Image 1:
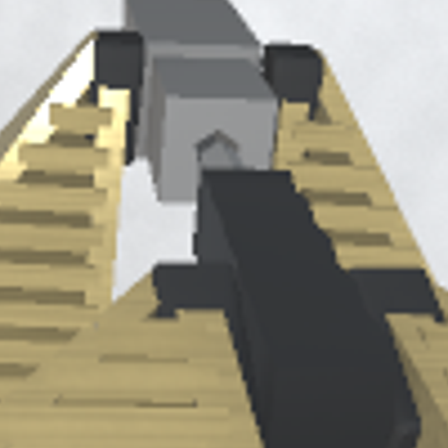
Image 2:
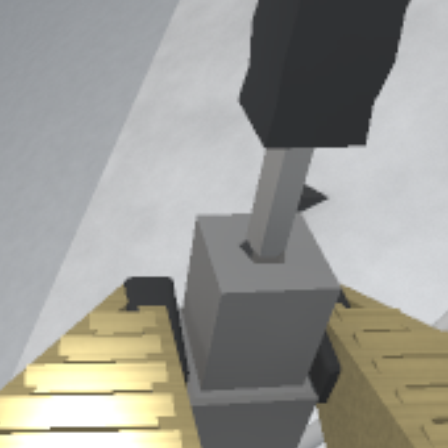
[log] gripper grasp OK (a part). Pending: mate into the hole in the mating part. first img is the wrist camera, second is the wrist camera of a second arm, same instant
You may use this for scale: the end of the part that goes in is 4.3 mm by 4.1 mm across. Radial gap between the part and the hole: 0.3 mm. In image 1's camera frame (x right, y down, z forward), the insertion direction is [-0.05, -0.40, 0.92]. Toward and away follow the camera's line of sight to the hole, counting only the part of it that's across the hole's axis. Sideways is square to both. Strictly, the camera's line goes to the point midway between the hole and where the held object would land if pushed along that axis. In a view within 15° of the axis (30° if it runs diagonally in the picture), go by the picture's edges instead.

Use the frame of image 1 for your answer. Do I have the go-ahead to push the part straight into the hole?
Yes. It's lined up and straight, so push it straight in.

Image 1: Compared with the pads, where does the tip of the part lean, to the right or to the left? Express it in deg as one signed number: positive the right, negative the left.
0

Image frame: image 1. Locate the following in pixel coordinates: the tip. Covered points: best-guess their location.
(217,154)

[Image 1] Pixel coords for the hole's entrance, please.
(217,152)

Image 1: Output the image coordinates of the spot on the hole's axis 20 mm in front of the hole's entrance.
(250,231)

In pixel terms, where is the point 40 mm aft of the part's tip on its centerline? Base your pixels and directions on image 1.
(300,352)

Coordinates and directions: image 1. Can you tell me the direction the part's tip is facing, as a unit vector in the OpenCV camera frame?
[-0.05, -0.39, 0.92]

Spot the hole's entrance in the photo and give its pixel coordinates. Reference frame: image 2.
(264,249)

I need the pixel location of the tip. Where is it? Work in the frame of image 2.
(265,249)

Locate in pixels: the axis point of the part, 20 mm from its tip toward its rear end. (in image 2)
(311,69)

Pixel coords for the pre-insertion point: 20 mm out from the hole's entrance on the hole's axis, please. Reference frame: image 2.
(310,70)

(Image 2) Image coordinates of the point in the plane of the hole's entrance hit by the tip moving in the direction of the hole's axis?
(264,250)

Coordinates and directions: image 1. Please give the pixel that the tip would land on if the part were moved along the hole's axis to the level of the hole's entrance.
(216,154)
